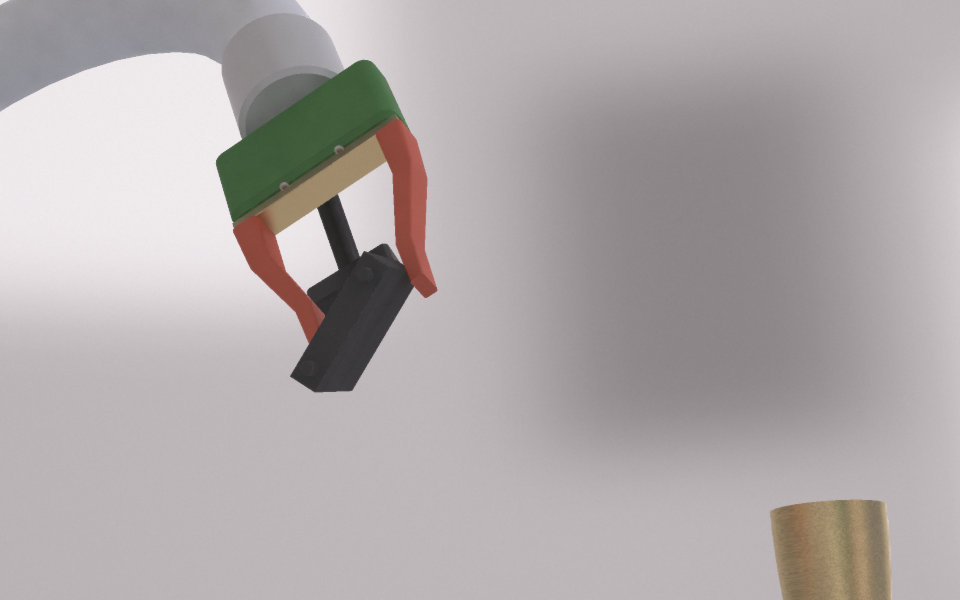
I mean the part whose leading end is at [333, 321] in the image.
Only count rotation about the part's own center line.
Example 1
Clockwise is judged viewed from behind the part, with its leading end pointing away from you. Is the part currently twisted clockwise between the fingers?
yes
